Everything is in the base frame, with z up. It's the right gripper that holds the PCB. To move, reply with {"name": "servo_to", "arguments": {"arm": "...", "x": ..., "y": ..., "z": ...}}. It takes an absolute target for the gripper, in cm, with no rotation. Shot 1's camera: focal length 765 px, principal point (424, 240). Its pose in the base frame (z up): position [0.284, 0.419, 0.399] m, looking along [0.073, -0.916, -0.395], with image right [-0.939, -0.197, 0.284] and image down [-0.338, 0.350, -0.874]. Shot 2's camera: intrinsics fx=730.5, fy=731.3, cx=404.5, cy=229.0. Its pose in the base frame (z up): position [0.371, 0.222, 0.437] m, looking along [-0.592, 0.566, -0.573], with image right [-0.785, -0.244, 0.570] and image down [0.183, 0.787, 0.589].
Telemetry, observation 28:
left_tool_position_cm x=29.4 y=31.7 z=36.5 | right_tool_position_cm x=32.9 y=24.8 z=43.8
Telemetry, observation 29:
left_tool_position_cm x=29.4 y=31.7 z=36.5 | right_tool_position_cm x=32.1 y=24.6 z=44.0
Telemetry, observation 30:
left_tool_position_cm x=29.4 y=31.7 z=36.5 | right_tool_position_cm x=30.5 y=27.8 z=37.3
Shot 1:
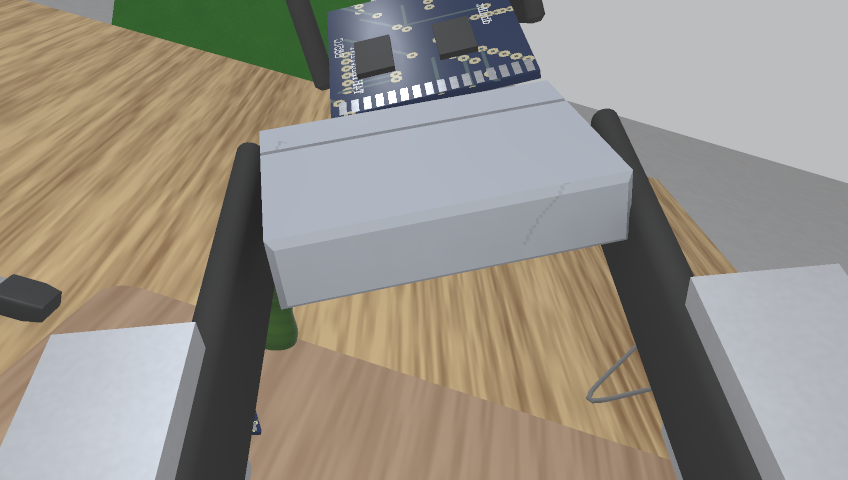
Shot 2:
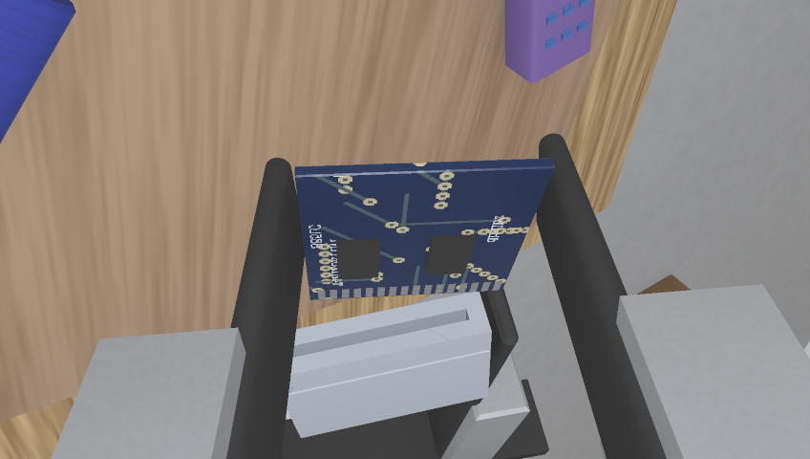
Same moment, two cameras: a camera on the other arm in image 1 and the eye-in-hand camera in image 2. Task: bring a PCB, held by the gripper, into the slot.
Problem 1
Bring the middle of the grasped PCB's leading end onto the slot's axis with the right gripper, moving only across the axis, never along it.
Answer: {"name": "servo_to", "arguments": {"arm": "right", "x": 31.0, "y": 28.0, "z": 37.1}}
